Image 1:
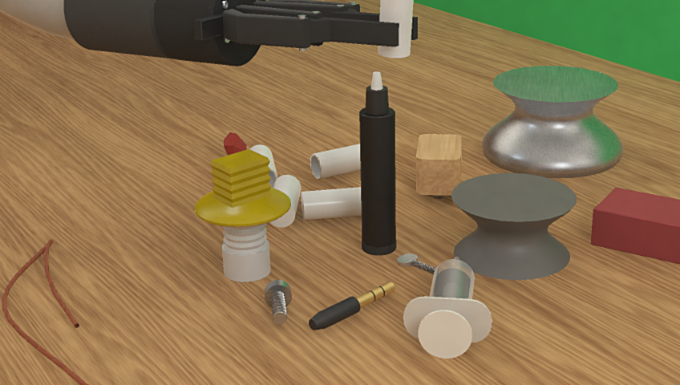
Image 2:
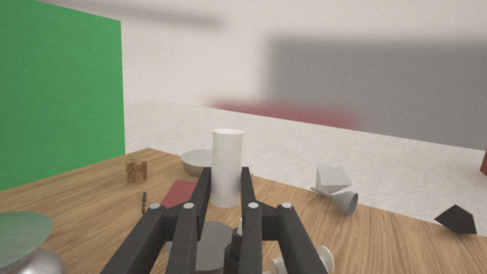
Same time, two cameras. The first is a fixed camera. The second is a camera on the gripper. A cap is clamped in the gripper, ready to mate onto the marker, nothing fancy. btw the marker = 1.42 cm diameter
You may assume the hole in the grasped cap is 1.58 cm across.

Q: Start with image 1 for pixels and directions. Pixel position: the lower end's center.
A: x=393, y=53

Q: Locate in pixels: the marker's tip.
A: x=376, y=72

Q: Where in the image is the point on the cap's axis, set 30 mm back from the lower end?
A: x=396, y=3

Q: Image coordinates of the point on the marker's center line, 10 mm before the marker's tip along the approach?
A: x=376, y=56

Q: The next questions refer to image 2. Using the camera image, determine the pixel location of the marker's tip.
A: x=243, y=219

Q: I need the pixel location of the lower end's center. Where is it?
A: x=224, y=201

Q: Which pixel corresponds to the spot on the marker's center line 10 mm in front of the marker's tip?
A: x=245, y=204

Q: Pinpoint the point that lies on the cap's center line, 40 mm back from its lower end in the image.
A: x=228, y=140

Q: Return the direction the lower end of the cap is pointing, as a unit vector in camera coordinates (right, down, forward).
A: [-0.06, 0.98, 0.18]

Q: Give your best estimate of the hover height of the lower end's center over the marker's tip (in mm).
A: 8.8 mm

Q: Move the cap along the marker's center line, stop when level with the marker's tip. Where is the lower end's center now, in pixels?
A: x=224, y=213

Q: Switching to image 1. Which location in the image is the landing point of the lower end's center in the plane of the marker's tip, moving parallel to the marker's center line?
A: x=393, y=68

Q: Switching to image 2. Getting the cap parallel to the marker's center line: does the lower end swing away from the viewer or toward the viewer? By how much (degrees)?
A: Away, 4°

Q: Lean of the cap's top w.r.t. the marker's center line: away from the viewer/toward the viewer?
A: Away

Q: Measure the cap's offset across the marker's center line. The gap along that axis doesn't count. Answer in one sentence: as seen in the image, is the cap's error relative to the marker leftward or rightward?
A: Its error is leftward.

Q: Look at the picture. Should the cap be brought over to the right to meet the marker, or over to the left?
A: right

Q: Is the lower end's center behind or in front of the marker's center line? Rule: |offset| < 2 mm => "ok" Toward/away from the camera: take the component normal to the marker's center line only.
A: Behind

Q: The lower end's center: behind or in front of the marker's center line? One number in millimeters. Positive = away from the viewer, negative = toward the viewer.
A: 4.4
